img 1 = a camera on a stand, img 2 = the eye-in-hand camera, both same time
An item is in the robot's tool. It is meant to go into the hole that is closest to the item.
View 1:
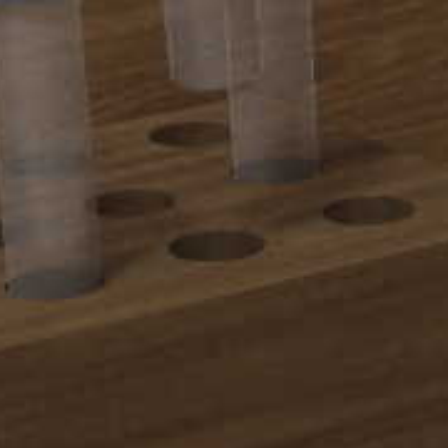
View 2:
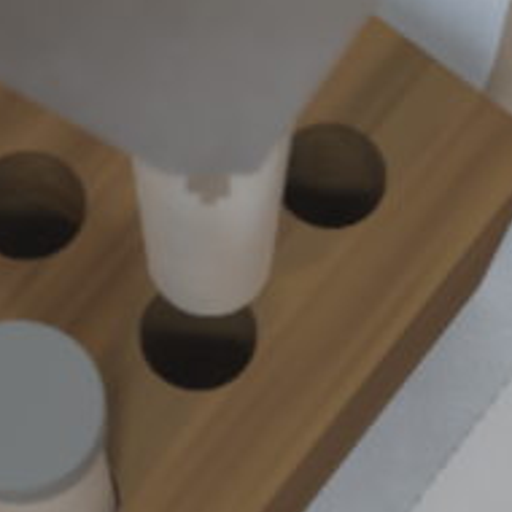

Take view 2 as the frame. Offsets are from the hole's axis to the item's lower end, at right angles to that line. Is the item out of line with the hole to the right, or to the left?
right

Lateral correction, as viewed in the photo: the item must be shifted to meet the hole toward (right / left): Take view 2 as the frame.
Left

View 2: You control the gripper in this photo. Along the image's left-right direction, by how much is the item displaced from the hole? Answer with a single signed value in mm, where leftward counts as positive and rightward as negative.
-1 mm

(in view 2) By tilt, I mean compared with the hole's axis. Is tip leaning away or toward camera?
away

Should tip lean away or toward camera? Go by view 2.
toward

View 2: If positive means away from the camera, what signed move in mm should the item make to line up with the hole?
-2 mm
